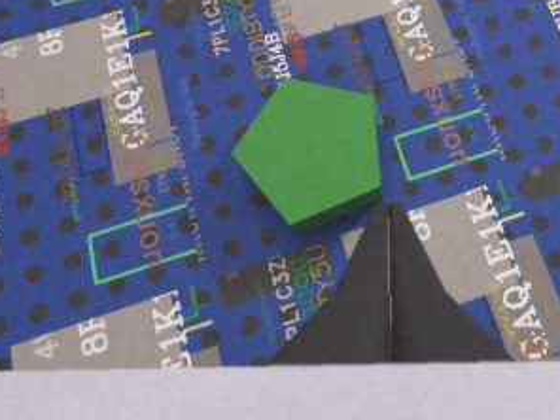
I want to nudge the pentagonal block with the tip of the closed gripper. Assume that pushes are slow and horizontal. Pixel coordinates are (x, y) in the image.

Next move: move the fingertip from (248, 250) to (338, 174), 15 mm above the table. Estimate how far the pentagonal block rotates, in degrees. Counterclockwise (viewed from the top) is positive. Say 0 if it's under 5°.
31
